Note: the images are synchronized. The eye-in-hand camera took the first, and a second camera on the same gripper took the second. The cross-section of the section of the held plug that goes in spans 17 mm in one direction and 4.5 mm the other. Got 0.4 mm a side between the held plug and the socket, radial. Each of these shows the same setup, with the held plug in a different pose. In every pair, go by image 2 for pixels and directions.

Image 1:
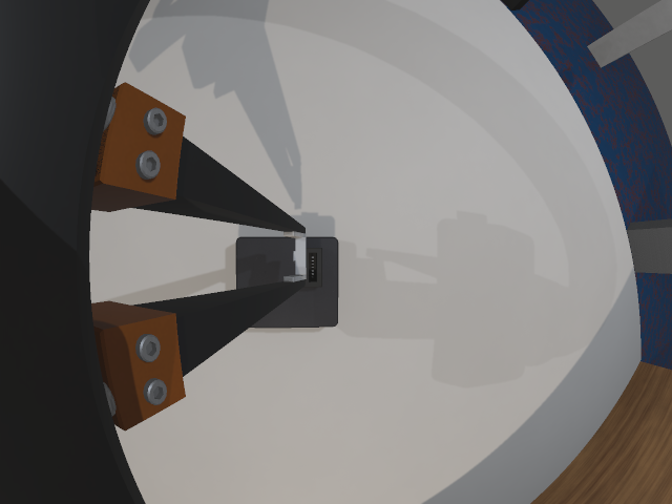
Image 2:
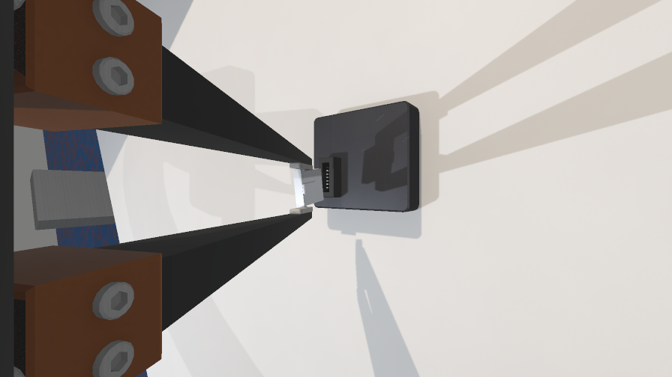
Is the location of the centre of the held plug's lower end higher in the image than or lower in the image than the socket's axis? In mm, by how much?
Lower, 4.1 mm
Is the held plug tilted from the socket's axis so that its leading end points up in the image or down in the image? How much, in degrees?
Up, 8°
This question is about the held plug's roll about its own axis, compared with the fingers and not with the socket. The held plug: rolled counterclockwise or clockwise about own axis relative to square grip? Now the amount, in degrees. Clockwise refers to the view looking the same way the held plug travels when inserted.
0°
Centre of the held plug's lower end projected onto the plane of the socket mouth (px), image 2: (335, 184)

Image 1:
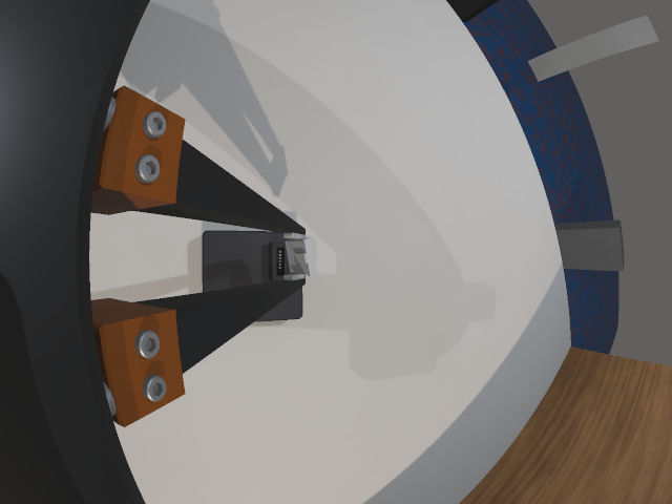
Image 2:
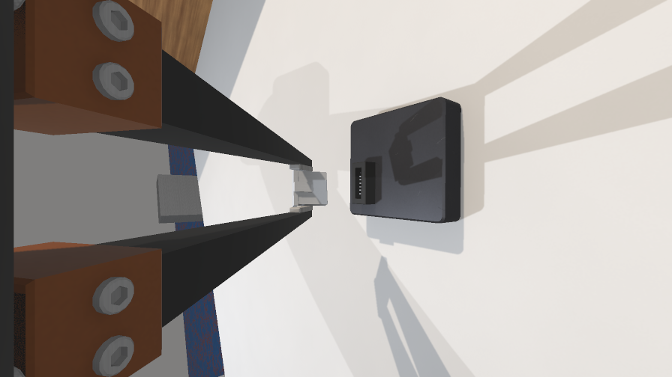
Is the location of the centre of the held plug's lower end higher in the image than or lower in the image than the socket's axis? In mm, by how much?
Lower, 3.6 mm
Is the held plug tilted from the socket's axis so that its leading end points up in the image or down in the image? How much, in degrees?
0°
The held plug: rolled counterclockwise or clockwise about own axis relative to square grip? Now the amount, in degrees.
Counterclockwise, 13°
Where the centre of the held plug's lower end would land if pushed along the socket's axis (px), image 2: (357, 189)

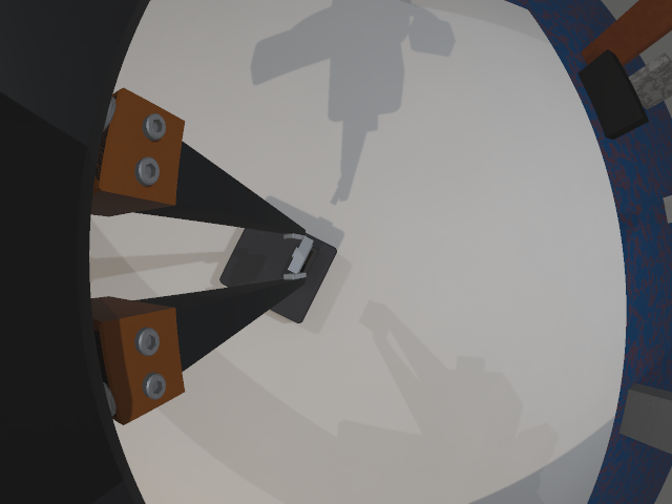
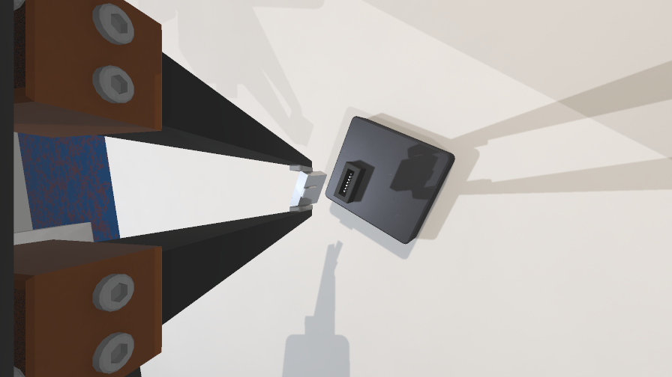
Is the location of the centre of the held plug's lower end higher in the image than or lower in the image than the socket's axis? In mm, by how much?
Lower, 0.1 mm
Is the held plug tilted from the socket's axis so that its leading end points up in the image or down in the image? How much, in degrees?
0°
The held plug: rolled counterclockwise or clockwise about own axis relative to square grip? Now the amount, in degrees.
Clockwise, 27°
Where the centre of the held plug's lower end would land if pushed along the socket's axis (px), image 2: (346, 183)
